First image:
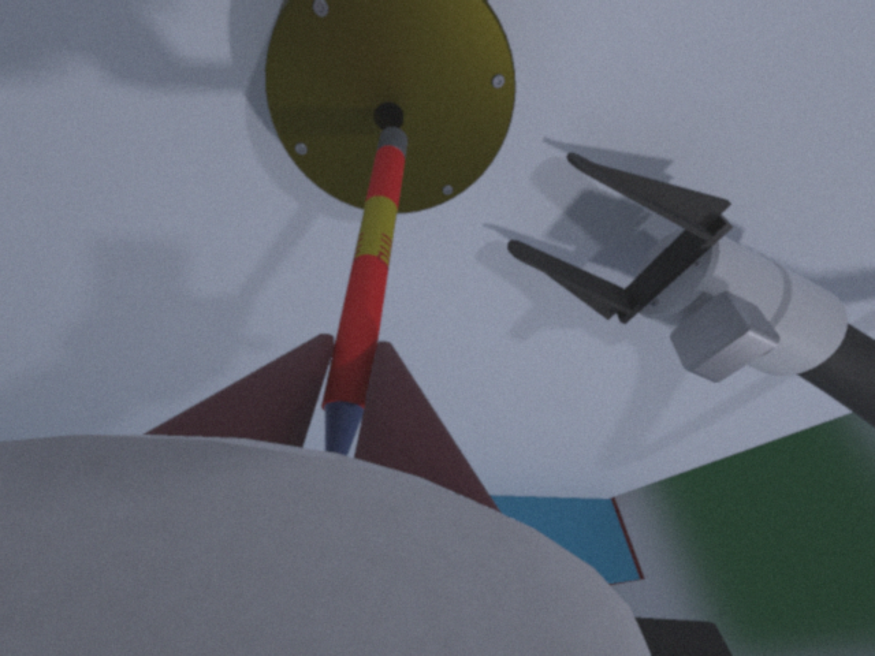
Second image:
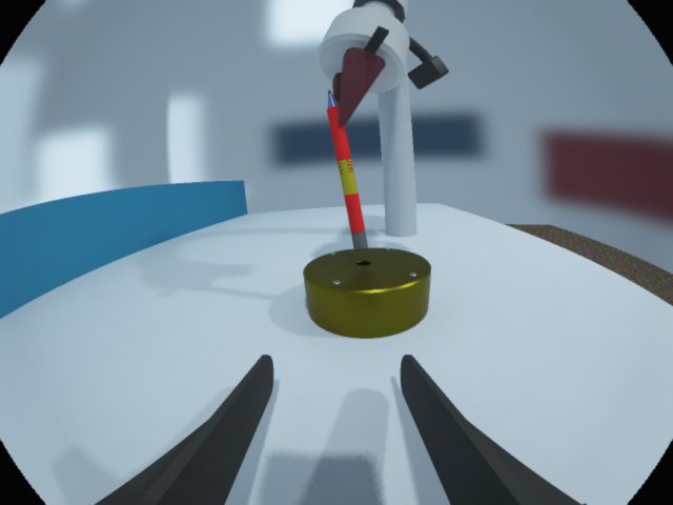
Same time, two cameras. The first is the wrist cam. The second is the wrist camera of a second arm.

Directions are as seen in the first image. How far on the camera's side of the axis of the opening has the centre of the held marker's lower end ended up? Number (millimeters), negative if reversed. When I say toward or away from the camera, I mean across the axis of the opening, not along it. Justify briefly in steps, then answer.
The first image: leading end at (393, 139), opening at (389, 118)
The second image: leading end at (361, 249), opening at (363, 263)
Let g be the gap along the axis, d the offset away from the first image's camera, and s the offset to the right in the first image
s ≈ 1.0 mm
In the first image it looks 7.7 mm out along the axis: 0.43 g + 0.9 d - 0.01 s = 7.7
In the second image it looks 11.2 mm out along the axis: 0.95 g - 0.17 d - 0.27 s = 11.2
Solving: g = 12.5 mm, d = 2.6 mm
=> -2.6
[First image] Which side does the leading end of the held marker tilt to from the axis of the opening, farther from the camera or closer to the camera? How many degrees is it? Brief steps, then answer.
Leading end at (393, 139)
50 mm back along its center line: (378, 221)
If it were straight, that would be at (402, 214)
The difference has a component of 5.3 px farther from the camera
At about 2.4 px/mm, that's 5.3 / 2.4 = 2.2 mm
Its rear end leans asin(2.2 / 50) = 3° that way, so its leading end points closer to the camera
=> Closer, 3°
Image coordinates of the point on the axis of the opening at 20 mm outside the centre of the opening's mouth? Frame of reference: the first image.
(391, 142)
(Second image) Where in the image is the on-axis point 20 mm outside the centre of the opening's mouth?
(362, 239)
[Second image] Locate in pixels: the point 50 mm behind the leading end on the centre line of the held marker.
(349, 187)
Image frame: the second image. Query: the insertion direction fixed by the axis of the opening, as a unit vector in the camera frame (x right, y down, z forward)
[0.07, 0.96, 0.27]
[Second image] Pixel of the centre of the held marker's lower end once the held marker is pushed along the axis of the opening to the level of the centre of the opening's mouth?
(361, 264)
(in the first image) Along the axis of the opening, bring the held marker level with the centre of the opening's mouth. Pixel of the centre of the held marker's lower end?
(392, 124)
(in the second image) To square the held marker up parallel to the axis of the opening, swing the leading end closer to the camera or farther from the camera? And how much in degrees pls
Farther, 7°
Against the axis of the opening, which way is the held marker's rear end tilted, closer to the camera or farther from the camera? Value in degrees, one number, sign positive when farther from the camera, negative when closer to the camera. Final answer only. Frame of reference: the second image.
+7
